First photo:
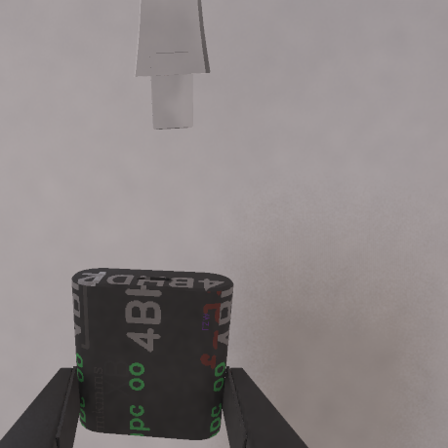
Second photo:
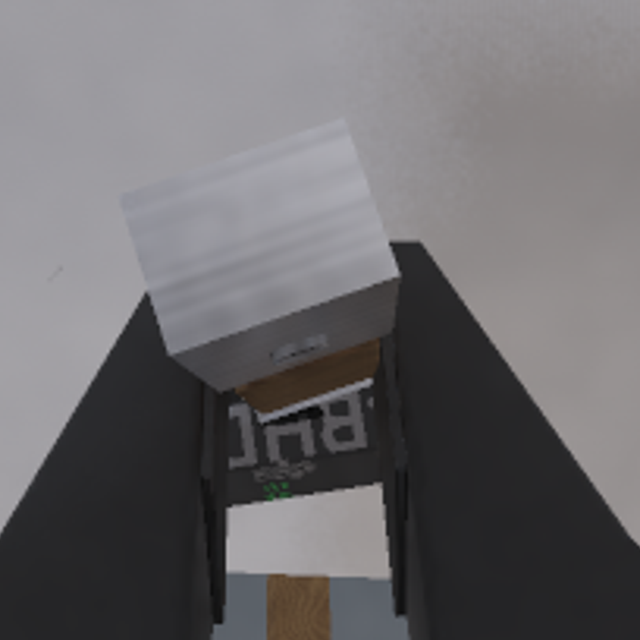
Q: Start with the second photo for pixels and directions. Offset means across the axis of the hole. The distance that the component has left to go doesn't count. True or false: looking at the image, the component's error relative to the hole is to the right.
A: True

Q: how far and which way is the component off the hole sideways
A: 2.9 mm right

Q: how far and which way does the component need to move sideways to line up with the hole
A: 2.9 mm left

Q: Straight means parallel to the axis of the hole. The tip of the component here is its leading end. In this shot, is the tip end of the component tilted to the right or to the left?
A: It's tilted to the right.

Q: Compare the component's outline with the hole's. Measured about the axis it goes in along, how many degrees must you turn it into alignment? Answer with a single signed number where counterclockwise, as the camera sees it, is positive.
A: -10 degrees

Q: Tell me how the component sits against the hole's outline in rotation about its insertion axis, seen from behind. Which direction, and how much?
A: Counterclockwise, 10 degrees

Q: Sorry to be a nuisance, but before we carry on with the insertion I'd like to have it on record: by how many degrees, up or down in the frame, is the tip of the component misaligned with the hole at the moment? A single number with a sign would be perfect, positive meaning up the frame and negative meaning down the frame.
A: +6°

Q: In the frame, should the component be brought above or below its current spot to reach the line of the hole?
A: Above

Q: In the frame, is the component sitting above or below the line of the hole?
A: Below
